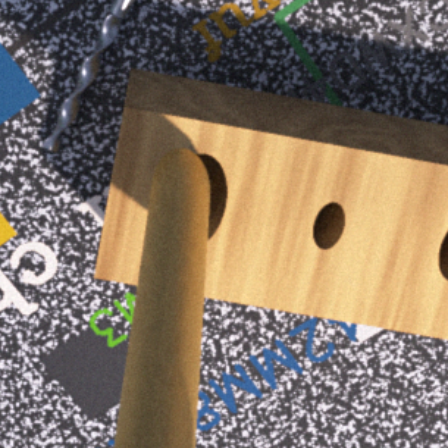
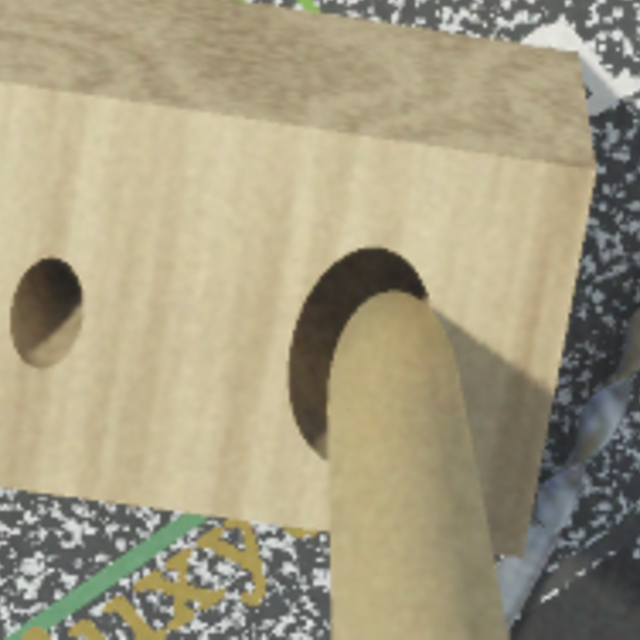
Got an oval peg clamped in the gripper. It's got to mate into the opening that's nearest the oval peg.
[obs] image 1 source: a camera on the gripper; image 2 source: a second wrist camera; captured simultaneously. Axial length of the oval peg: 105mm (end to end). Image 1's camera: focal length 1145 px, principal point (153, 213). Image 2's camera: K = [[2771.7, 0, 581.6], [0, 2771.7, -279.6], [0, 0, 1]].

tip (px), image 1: (180, 192)
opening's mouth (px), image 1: (195, 202)
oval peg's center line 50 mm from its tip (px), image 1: (164, 355)
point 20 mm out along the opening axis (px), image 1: (196, 241)
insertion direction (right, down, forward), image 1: [0.02, -0.37, 0.93]
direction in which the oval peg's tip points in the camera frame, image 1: [0.07, -0.52, 0.85]
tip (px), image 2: (394, 405)
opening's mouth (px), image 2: (361, 357)
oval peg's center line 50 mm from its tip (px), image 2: (416, 618)
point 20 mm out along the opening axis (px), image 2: (354, 470)
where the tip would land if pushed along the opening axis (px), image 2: (395, 390)
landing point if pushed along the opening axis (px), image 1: (180, 187)
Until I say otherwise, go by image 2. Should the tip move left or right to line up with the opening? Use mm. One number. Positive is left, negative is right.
3.0
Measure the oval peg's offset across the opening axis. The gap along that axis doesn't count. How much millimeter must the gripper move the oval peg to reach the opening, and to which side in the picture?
3.0 mm to the left
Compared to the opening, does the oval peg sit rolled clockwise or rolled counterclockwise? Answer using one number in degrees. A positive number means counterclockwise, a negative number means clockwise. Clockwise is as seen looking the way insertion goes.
10
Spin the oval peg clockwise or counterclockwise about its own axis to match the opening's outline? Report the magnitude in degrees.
clockwise, 10 degrees
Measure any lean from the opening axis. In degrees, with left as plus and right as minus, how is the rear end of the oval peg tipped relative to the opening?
-2°
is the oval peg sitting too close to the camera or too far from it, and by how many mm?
too far from the camera, 2.9 mm
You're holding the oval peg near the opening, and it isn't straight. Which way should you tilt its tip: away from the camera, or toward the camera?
toward
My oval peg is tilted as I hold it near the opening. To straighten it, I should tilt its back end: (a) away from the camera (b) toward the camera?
a
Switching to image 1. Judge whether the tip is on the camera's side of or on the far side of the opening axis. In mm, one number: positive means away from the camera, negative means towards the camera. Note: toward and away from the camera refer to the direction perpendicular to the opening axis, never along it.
-3.1
